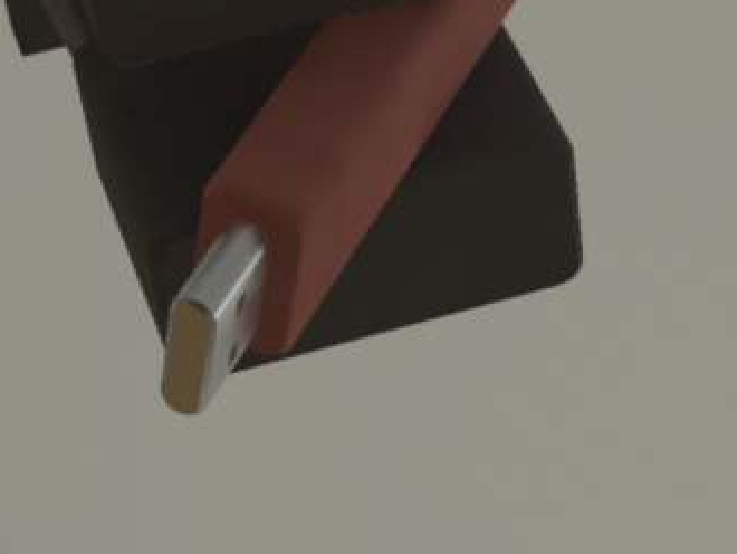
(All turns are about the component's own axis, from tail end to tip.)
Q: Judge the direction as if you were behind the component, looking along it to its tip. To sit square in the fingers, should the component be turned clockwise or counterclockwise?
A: clockwise
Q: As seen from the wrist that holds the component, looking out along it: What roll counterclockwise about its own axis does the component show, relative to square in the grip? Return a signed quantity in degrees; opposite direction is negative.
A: 15.2
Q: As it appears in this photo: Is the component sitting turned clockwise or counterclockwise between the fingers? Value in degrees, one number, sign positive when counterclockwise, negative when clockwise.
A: -15.2
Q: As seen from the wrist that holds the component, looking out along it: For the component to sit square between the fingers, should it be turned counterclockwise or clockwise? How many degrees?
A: clockwise, 15.2°
